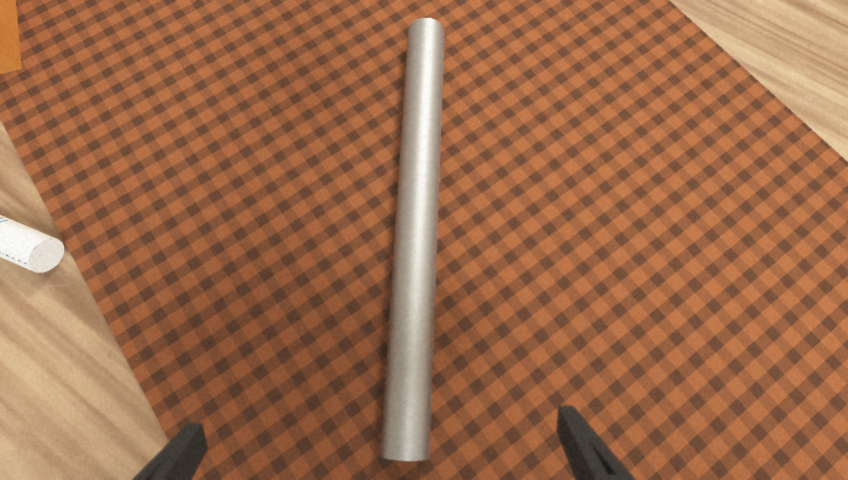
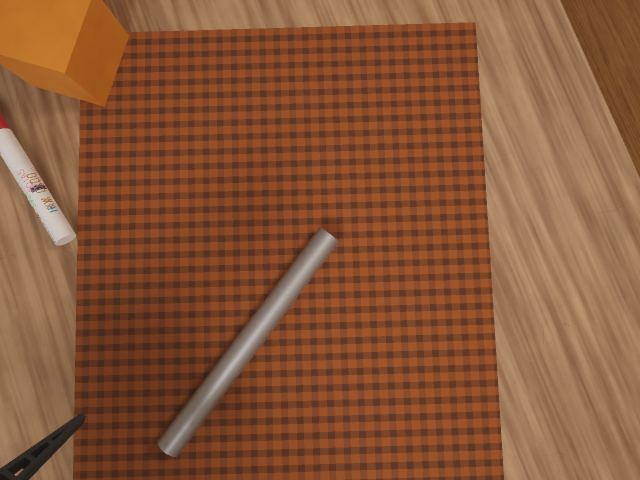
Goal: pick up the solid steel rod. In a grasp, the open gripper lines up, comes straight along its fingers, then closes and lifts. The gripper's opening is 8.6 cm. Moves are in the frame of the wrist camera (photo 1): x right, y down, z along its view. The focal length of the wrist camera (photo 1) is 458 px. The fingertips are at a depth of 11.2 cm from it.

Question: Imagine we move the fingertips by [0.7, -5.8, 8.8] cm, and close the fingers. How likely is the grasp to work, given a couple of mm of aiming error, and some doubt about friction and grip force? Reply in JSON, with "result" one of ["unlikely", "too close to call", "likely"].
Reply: {"result": "too close to call"}
